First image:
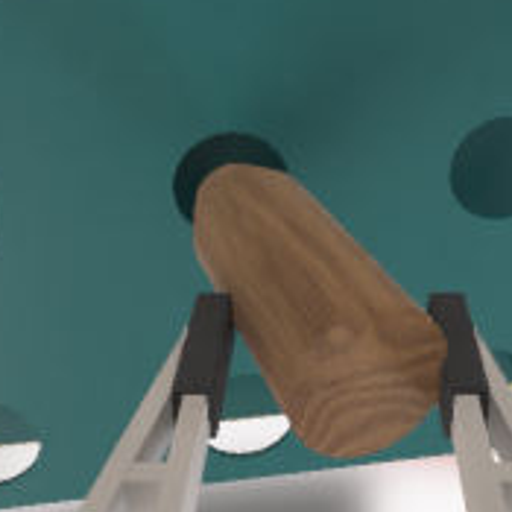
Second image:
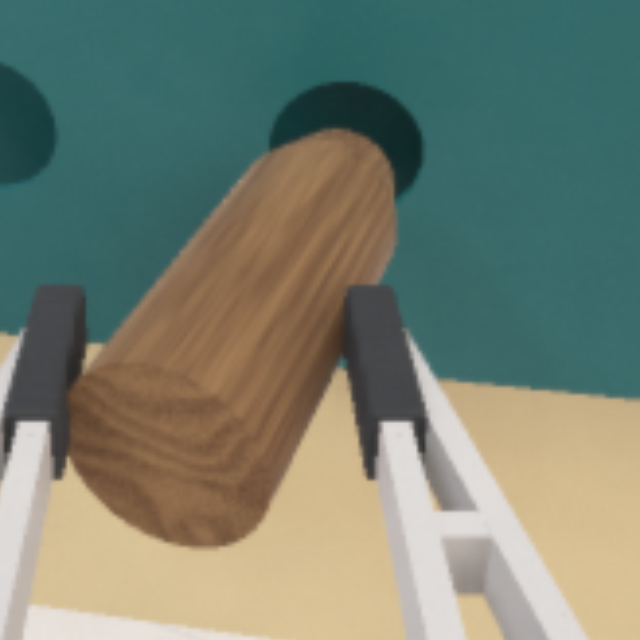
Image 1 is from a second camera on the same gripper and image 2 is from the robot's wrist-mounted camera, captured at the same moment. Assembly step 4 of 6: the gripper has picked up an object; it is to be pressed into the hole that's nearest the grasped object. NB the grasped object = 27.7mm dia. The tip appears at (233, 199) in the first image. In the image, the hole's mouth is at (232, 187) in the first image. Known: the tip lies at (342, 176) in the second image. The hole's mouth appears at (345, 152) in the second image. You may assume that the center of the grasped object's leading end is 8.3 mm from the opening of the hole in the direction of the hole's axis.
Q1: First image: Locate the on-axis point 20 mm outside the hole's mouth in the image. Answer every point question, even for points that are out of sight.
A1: (237, 222)

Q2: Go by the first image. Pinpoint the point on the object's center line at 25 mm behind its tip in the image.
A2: (267, 244)

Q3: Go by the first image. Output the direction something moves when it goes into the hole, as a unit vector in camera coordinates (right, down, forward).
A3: [-0.17, -0.39, 0.91]

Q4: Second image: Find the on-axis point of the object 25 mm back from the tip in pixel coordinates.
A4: (297, 246)

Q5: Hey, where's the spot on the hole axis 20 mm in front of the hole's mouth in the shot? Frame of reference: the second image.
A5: (338, 207)

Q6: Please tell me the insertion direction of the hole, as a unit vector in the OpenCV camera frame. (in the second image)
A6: [0.17, -0.46, 0.87]

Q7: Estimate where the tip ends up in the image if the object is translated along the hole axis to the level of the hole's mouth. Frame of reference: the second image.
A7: (345, 154)

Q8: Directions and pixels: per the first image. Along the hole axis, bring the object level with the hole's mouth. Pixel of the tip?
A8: (231, 186)

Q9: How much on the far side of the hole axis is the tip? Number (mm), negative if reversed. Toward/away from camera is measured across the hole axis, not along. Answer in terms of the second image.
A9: 0

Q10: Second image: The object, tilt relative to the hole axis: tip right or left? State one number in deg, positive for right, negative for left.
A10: 13

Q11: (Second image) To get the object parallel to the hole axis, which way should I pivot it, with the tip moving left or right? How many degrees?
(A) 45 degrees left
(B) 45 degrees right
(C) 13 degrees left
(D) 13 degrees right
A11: C
